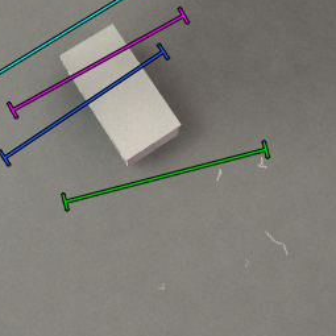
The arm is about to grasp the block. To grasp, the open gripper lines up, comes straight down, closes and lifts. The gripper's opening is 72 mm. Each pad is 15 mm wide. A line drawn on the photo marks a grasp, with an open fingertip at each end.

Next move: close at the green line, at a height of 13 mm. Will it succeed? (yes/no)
no
